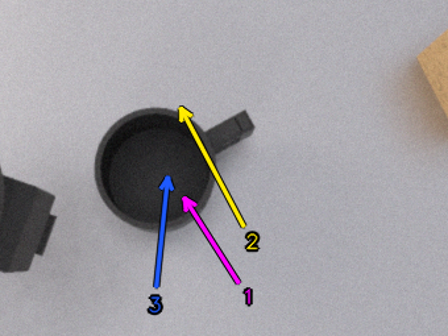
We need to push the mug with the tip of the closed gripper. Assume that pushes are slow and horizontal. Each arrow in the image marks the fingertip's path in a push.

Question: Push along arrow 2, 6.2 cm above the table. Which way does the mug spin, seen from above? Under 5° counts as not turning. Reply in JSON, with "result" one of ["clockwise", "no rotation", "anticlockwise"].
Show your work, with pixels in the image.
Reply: The push goes from (243, 225) to (181, 108).
In the image, it goes mostly up.
The center of mass is at (166, 168). Projected to the push's height, it's at (165, 164).
The push's line passes right of the center of mass.
Pushing up, right of the center of mass, turns it counterclockwise.
Answer: {"result": "anticlockwise"}
